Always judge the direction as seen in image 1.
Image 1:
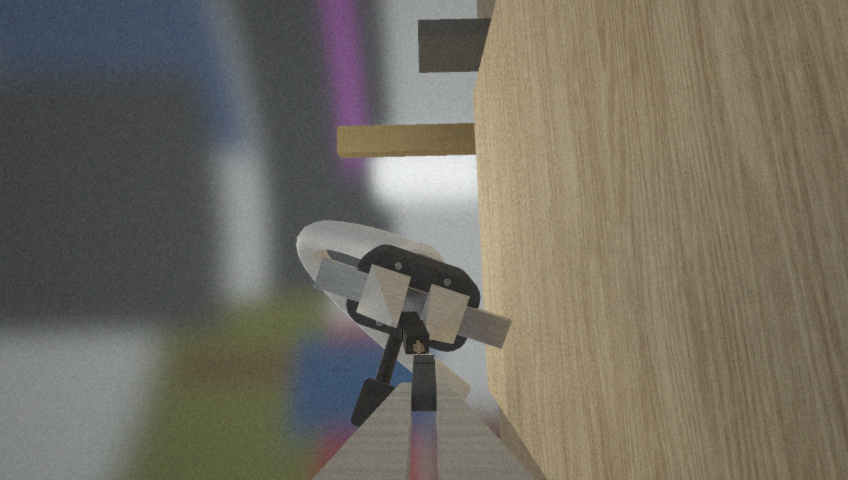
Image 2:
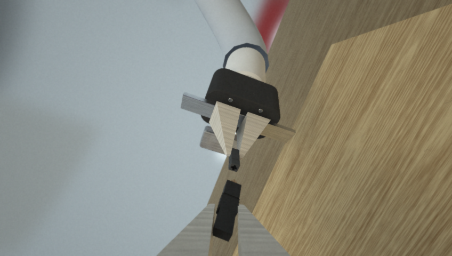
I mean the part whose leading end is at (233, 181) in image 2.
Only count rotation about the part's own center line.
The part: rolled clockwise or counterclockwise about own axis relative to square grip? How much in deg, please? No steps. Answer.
counterclockwise, 17°
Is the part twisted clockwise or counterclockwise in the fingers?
counterclockwise
